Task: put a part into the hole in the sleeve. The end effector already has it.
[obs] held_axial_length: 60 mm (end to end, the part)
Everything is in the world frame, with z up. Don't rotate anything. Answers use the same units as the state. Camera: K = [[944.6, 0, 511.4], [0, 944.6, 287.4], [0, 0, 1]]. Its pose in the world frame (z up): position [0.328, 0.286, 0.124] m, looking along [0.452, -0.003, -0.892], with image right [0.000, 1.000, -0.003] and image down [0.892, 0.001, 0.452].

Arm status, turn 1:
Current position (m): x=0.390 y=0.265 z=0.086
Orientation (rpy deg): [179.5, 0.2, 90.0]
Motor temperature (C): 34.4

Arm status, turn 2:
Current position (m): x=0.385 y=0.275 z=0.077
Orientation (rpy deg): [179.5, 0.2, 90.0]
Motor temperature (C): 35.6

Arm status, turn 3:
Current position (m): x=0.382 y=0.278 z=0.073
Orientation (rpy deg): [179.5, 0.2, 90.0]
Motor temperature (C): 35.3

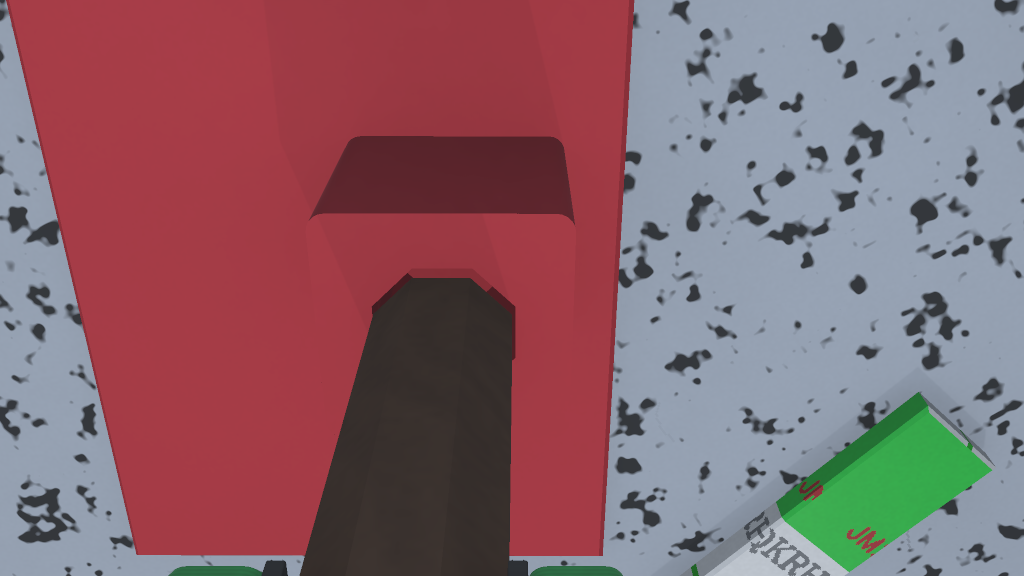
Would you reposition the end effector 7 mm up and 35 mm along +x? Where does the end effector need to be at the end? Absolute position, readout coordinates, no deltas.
x=0.417 y=0.278 z=0.080
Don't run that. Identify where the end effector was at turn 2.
x=0.385 y=0.275 z=0.077
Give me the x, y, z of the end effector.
x=0.382 y=0.278 z=0.073
